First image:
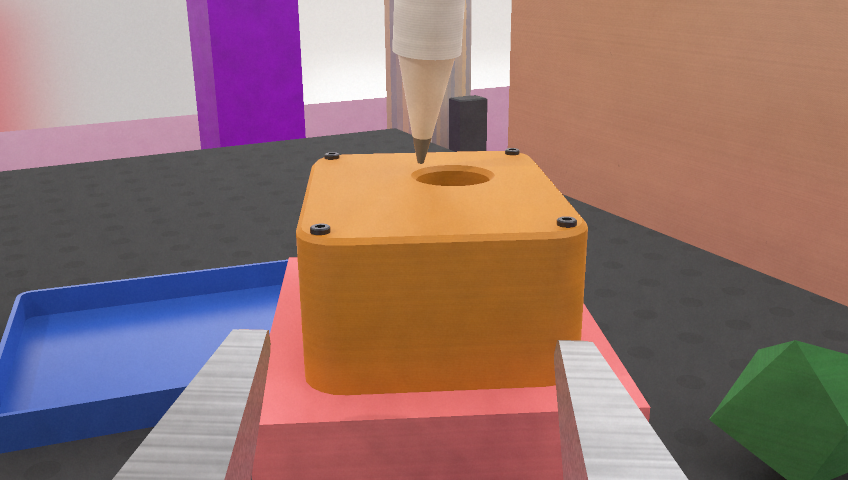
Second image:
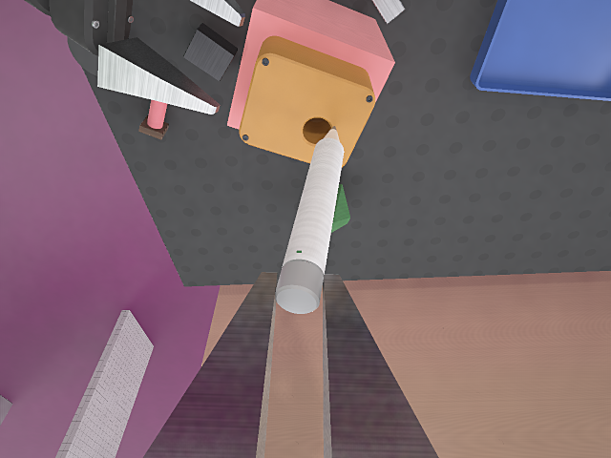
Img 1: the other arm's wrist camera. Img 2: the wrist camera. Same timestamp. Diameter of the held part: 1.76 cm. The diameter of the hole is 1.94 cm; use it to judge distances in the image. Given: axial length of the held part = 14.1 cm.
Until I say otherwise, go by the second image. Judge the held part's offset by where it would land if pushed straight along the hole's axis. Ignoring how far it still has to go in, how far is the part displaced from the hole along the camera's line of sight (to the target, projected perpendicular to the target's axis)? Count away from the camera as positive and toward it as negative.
-3.5 mm
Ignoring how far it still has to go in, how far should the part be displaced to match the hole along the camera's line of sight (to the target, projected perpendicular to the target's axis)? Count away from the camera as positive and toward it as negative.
+3.5 mm
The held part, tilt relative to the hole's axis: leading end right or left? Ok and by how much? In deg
8° right
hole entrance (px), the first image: (452, 175)
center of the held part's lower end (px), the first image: (420, 162)
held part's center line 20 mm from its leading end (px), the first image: (424, 90)
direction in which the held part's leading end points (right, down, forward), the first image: [-0.05, 0.89, 0.45]
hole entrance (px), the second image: (317, 132)
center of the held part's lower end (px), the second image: (334, 127)
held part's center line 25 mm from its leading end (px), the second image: (330, 146)
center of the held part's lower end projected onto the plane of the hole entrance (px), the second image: (334, 126)
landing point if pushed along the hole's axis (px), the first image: (420, 167)
